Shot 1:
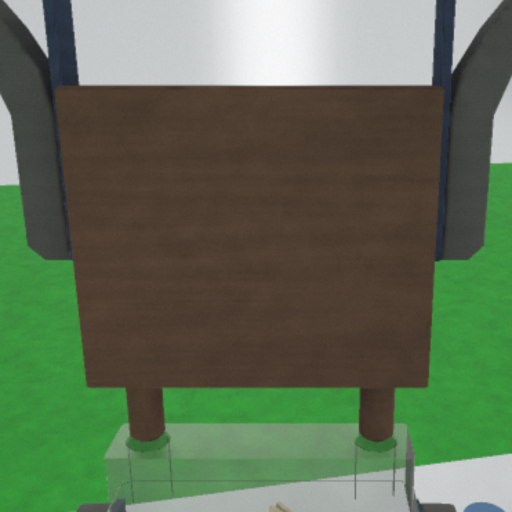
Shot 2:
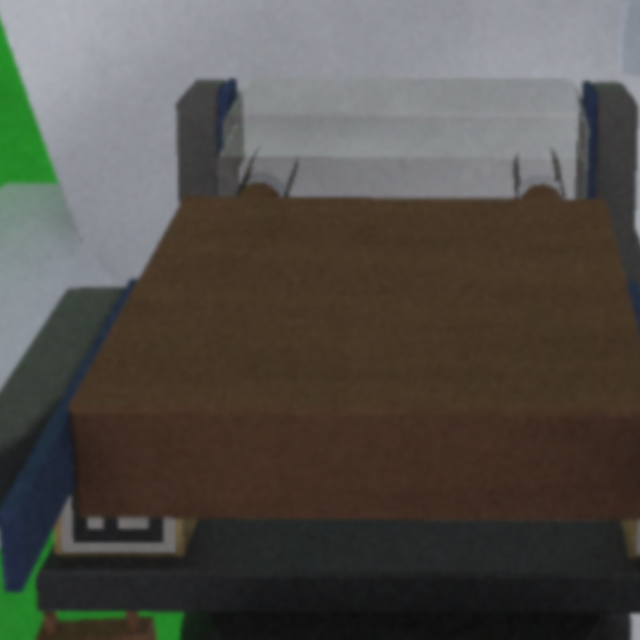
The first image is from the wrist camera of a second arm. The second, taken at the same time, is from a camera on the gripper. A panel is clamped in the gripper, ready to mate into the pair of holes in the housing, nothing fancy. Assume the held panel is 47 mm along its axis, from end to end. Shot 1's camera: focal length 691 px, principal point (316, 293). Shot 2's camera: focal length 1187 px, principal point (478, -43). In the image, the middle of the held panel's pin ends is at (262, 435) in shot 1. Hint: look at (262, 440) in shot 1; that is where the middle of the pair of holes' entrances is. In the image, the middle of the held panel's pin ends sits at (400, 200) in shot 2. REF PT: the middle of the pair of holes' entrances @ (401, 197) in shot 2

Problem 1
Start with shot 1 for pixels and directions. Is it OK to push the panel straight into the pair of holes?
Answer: Yes. It's lined up and straight, so slide it straight in.
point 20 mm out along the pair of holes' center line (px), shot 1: (258, 306)
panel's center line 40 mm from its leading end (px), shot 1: (254, 147)
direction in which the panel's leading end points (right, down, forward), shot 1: [0.00, 0.95, 0.30]
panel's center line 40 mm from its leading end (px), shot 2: (372, 409)
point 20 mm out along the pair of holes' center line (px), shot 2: (389, 283)
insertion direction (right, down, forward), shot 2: [-0.01, -0.23, 0.97]
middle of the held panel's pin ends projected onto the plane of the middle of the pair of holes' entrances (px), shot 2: (401, 197)
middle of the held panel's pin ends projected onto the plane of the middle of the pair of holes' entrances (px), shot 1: (262, 440)
